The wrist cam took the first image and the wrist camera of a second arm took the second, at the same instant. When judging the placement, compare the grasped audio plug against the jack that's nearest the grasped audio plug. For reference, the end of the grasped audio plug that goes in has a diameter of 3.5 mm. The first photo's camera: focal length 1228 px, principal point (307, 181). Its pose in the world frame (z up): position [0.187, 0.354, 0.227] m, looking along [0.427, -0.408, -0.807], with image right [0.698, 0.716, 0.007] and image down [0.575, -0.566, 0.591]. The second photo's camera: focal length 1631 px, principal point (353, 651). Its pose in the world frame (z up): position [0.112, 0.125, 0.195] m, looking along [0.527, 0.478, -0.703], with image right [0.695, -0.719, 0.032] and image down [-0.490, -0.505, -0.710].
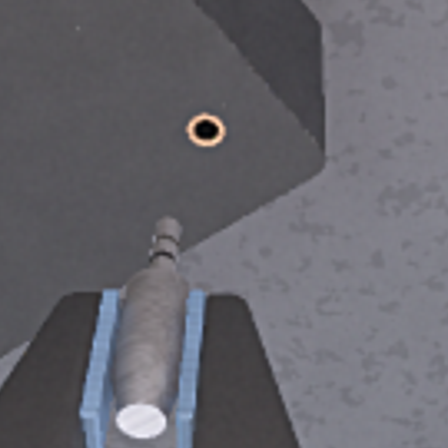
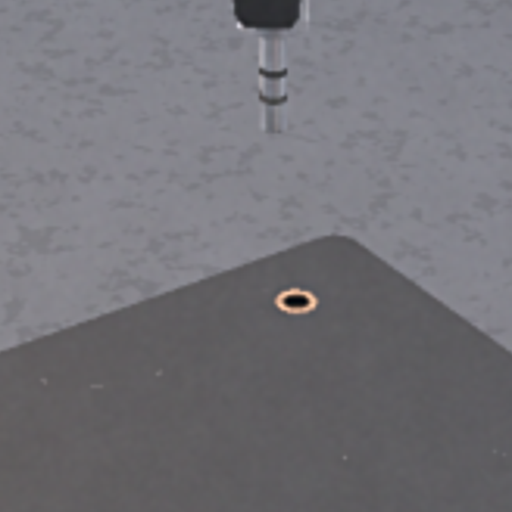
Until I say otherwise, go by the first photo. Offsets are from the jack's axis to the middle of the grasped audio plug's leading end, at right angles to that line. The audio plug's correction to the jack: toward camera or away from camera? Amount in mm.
Away from camera, 2.6 mm.
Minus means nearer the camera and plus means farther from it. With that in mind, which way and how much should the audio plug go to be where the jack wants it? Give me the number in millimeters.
+2.6 mm
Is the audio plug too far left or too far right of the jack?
left
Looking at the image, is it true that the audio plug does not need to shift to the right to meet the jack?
No
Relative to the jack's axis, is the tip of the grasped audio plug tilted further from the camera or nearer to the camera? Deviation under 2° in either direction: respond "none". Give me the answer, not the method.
none
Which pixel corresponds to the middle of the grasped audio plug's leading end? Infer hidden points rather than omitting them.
(168, 225)
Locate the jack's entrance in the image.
(206, 130)
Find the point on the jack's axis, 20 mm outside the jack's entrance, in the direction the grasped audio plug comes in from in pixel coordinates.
(197, 207)
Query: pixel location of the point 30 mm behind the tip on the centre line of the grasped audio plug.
(146, 383)
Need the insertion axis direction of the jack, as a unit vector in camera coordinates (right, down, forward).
[-0.01, -0.59, 0.81]
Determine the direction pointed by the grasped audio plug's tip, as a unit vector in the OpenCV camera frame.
[-0.01, -0.59, 0.81]
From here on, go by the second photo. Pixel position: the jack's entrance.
(296, 301)
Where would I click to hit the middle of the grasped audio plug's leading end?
(273, 129)
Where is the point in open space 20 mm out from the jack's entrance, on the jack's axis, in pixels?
(297, 174)
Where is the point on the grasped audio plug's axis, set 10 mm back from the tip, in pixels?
(273, 55)
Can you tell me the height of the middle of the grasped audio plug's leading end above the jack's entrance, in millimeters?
28.2 mm
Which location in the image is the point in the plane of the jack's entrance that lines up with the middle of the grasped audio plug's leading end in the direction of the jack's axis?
(274, 314)
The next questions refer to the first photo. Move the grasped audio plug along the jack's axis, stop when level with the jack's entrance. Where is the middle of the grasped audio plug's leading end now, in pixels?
(183, 113)
